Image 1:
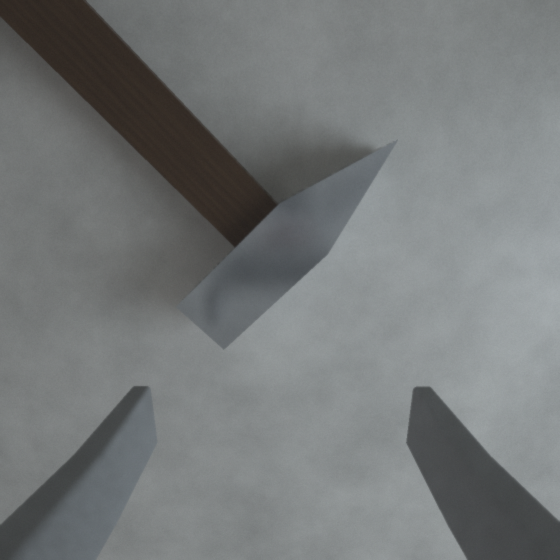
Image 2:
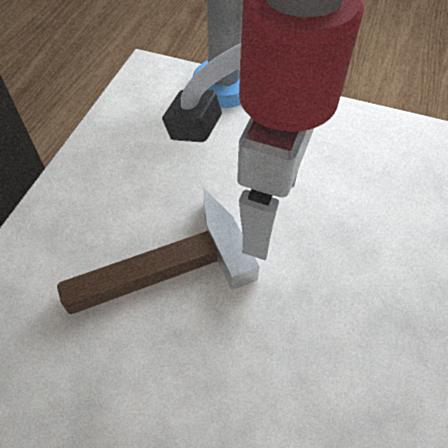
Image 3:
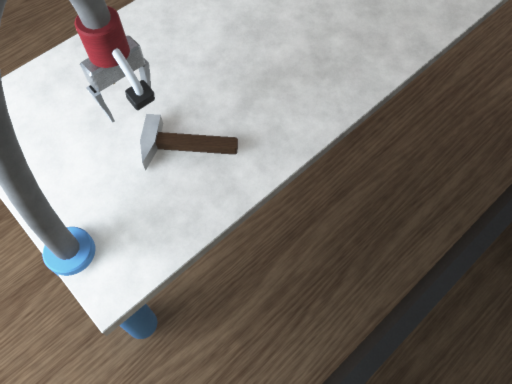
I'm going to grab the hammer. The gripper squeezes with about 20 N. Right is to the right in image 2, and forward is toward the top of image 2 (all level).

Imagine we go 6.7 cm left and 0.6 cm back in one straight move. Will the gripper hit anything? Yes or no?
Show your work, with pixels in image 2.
Path of the gripper's tip: (270, 216) to (200, 221)
Height above the table: 8.2 cm to 8.2 cm
Nothing is in the way.
Answer: No
